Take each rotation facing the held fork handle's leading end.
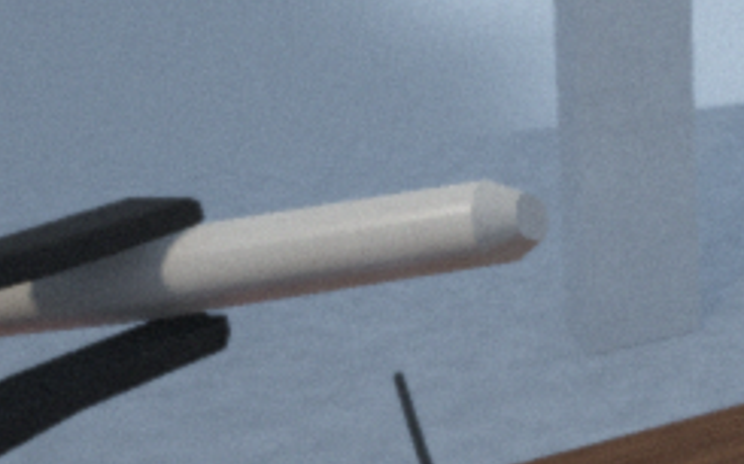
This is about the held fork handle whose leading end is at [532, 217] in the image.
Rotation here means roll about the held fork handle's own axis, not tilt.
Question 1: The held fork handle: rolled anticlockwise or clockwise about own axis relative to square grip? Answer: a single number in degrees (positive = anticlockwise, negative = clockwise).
-26
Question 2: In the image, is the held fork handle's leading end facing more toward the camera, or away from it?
Toward
